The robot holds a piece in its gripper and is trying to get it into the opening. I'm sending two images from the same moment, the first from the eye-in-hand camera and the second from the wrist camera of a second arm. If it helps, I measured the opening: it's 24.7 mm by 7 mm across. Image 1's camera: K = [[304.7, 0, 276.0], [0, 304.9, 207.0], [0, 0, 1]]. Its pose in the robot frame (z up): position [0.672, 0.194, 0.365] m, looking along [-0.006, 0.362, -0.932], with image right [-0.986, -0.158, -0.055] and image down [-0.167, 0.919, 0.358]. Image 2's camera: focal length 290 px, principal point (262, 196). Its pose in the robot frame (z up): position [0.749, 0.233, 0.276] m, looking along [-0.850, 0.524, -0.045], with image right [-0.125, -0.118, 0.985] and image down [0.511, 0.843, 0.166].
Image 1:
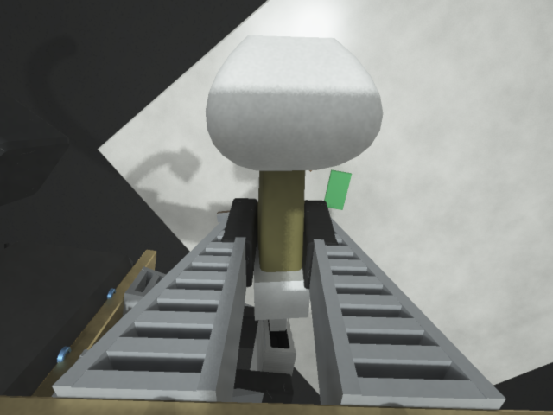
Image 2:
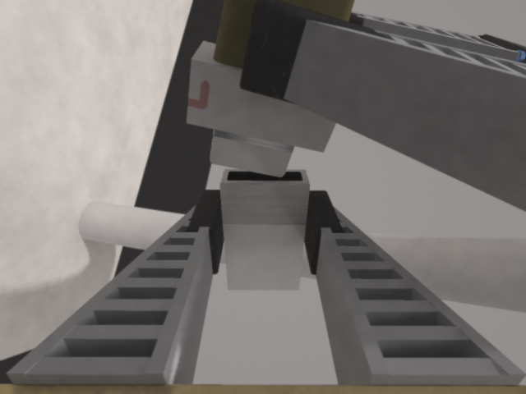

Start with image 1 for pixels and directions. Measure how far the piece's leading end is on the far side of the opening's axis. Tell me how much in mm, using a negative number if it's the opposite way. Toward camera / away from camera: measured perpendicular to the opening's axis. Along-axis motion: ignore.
5.4
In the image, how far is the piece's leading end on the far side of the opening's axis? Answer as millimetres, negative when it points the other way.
5.4
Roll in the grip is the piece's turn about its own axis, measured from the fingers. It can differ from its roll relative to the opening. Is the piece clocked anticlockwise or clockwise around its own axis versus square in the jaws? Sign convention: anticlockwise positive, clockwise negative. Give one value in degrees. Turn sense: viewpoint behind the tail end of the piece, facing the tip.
6
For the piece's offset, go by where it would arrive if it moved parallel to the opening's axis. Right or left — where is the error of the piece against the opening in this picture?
Left
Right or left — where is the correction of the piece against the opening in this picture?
Right
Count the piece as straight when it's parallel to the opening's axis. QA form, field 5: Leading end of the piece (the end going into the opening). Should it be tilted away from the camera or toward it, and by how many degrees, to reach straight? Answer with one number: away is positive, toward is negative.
-15°
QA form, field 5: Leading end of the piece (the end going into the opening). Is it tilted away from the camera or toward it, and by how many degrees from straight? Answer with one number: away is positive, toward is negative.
15°
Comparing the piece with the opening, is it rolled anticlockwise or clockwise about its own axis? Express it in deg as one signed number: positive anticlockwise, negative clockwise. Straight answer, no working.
1
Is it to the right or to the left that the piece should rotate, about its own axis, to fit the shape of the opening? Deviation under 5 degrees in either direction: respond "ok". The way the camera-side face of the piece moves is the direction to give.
ok
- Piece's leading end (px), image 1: (275, 307)
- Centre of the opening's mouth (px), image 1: (277, 325)
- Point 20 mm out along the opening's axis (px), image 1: (286, 279)
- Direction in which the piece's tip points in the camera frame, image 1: [-0.03, 0.87, 0.48]
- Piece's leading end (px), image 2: (247, 165)
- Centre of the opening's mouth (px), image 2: (264, 175)
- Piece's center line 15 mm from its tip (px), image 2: (257, 123)
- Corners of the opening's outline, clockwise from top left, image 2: (228, 171), (300, 171), (303, 181), (226, 180)
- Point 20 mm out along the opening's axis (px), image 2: (265, 115)
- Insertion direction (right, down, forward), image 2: [-0.01, 0.86, 0.52]
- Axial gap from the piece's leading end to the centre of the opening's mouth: 4.2 mm
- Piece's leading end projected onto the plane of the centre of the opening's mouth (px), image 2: (247, 177)
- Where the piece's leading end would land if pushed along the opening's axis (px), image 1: (273, 316)
